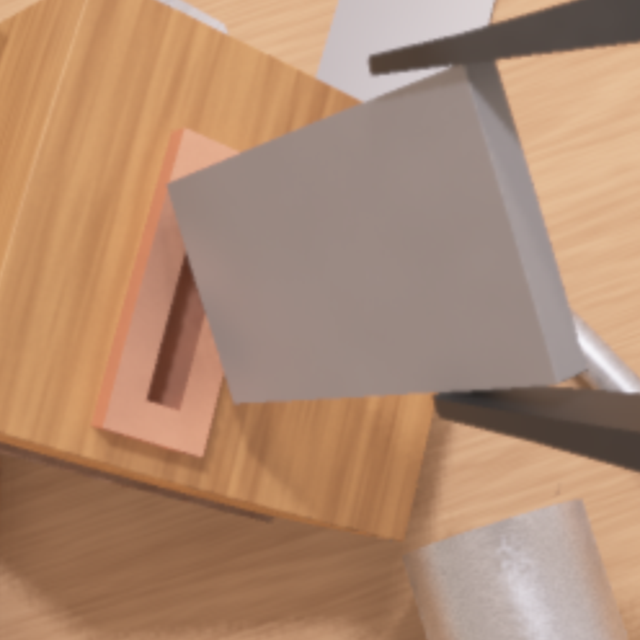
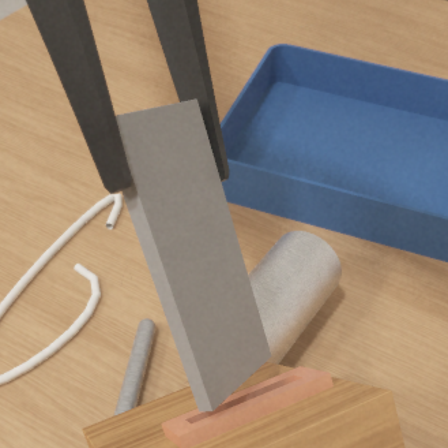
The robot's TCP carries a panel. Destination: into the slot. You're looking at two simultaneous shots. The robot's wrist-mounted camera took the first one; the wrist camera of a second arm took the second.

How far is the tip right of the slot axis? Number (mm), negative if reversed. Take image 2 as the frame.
-0.6
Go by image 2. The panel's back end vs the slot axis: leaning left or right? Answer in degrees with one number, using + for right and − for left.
-1
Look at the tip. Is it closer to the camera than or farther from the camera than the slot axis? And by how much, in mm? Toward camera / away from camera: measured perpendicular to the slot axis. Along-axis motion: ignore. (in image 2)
Farther, 0.3 mm
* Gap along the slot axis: 5.3 mm
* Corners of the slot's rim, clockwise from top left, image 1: [205, 175], [238, 189], [180, 411], [145, 400]
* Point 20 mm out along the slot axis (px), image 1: [258, 289]
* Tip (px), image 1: [212, 289]
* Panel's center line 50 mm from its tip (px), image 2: [186, 219]
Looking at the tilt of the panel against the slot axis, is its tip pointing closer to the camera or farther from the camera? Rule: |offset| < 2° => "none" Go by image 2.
Farther
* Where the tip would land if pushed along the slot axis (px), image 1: [195, 290]
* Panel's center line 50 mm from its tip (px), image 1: [384, 251]
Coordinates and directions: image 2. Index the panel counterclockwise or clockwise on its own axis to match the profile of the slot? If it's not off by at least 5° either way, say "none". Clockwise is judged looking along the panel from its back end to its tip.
Clockwise
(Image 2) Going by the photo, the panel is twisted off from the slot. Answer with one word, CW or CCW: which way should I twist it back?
CW
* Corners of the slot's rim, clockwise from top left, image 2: [184, 419], [293, 375], [303, 377], [191, 423]
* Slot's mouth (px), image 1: [192, 292]
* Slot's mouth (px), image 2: [244, 398]
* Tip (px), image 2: [237, 382]
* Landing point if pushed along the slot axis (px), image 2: [242, 398]
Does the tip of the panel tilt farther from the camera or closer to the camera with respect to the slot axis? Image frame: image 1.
Farther
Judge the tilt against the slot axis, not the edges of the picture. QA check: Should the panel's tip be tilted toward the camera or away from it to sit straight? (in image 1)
The tip should be tilted 4° toward the camera.
